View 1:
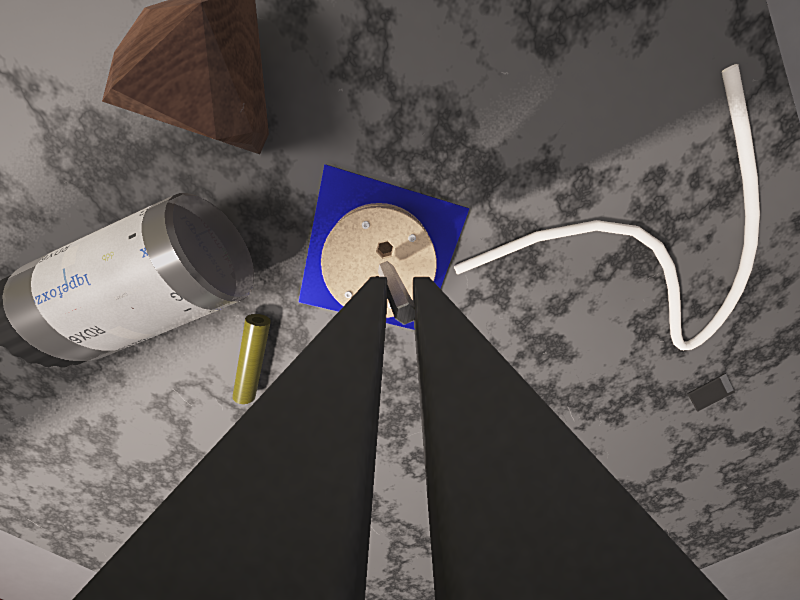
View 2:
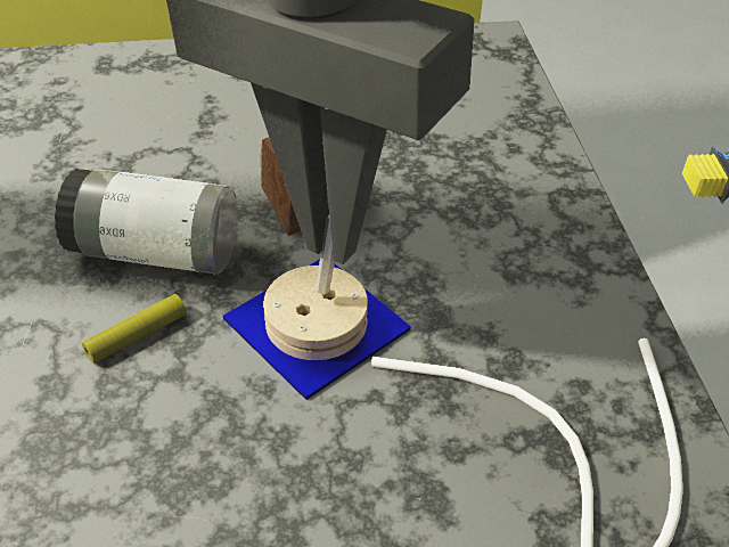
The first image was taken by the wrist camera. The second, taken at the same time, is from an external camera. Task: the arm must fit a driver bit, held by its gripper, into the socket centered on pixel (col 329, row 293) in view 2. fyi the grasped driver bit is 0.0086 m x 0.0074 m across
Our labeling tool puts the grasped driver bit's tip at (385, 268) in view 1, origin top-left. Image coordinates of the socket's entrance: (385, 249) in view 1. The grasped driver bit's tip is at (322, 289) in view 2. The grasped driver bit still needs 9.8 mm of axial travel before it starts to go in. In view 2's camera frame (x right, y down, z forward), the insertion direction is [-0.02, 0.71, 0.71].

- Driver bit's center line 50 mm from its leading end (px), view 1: (401, 304)
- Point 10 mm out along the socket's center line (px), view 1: (385, 254)
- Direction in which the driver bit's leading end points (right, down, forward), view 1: [-0.16, -0.36, 0.92]
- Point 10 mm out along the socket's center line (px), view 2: (329, 282)
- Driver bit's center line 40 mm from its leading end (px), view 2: (330, 242)
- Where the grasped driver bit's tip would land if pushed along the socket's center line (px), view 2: (322, 301)
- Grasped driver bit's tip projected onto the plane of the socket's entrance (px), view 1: (385, 262)

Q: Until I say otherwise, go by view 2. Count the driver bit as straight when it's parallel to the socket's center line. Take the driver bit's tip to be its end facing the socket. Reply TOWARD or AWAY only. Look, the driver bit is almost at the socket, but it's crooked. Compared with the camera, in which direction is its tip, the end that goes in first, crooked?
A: AWAY

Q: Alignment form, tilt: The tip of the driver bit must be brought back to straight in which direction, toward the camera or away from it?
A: The tip must be brought back 2° toward the camera.

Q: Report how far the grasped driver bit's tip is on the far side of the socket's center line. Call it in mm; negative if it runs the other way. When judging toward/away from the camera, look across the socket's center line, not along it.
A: -6.0

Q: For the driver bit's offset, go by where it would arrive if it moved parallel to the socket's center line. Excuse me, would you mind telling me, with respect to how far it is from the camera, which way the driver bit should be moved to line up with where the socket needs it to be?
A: Farther from the camera

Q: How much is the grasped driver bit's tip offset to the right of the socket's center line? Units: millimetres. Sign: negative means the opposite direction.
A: -4.2

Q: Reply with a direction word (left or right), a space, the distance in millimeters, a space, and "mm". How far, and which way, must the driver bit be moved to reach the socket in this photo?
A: right 4.2 mm

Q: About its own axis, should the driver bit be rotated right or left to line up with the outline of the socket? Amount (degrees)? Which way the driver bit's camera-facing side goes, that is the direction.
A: Left, 6°

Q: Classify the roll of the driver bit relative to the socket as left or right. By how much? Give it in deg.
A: Right, 6°

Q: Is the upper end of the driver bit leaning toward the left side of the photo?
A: No

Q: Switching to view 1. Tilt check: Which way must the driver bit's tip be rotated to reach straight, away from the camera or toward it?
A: The tip must be rotated 3° toward the camera.

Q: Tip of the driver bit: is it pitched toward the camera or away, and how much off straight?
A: Away, 3°
